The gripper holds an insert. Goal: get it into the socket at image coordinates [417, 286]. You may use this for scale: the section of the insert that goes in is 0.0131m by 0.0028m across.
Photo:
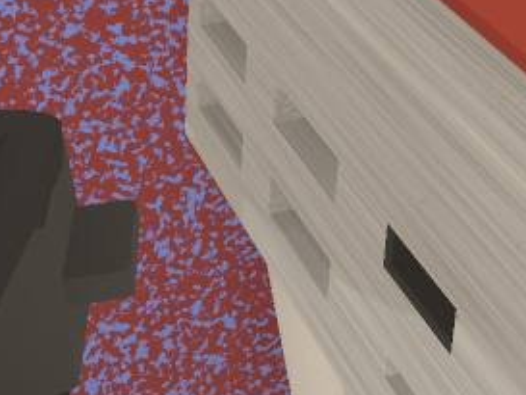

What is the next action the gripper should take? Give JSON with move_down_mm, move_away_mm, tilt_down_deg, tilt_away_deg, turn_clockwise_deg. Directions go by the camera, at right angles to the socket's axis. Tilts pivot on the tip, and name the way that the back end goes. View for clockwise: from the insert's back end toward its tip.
{"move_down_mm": 9.5, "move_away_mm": 9.4, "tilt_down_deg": 3, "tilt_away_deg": -20, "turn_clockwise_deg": 5}
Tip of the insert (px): (135, 245)
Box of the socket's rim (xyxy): [386, 230, 452, 346]
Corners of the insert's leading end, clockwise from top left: (135, 200), (140, 223), (134, 294), (129, 268)
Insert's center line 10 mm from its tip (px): (31, 260)
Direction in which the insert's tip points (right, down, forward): [0.99, -0.15, 0.02]
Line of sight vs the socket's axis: 65 degrees
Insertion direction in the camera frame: [0.93, -0.09, 0.36]
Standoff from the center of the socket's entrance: 32.5 mm
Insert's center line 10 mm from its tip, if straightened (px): (30, 264)
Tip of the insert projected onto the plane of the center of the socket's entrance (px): (435, 189)
